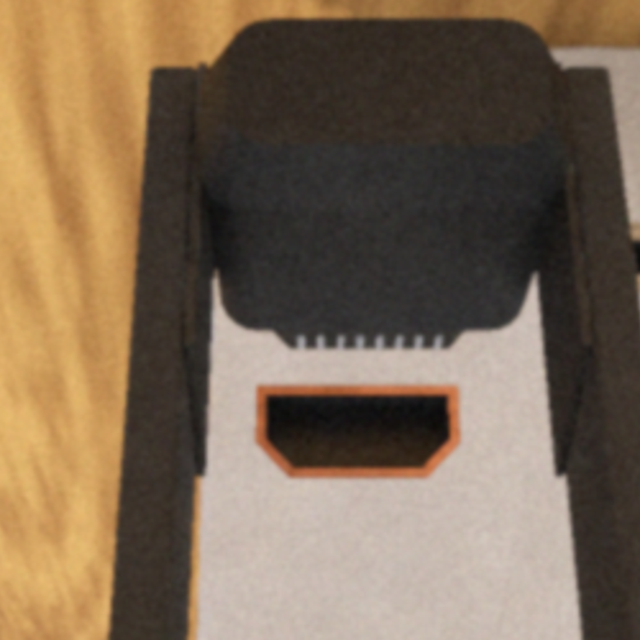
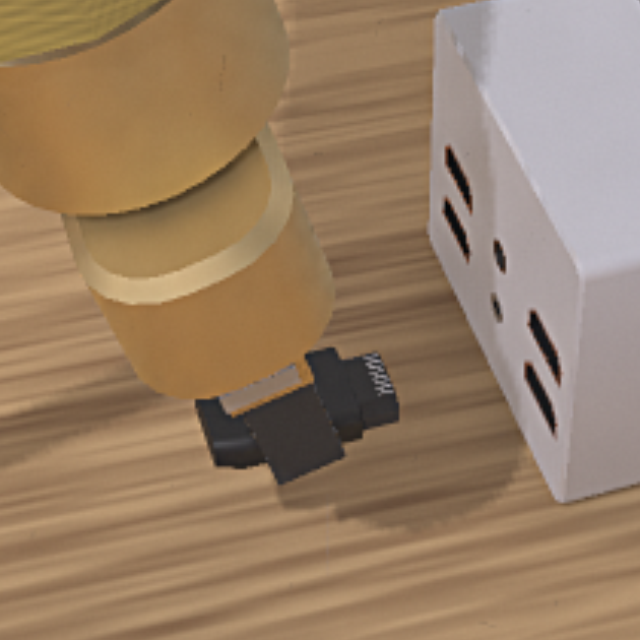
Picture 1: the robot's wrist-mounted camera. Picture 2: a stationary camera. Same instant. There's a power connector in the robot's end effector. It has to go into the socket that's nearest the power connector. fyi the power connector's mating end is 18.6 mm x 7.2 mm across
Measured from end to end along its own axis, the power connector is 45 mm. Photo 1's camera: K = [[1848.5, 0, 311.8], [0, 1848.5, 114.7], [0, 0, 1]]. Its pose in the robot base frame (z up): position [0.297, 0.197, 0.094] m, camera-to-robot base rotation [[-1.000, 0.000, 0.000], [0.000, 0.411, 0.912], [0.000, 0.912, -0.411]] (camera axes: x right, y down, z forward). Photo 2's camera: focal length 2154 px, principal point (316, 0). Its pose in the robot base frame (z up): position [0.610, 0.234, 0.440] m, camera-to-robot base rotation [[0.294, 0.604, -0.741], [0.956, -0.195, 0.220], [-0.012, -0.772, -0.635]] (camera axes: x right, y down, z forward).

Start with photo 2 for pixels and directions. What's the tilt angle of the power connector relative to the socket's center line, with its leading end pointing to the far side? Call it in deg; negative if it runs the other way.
0
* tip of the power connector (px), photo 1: (368, 309)
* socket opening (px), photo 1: (357, 431)
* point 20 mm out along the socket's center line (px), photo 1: (362, 376)
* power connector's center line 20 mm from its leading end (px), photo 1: (375, 224)
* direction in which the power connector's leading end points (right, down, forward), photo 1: [0.00, 0.41, 0.91]
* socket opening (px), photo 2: (544, 343)
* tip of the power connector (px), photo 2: (387, 382)
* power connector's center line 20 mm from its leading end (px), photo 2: (306, 402)
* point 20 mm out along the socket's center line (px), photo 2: (466, 362)
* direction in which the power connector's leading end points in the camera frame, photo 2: [0.96, -0.20, 0.22]
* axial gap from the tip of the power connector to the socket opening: 40.0 mm
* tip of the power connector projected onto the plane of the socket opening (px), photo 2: (544, 343)
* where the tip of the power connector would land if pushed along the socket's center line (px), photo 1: (357, 431)
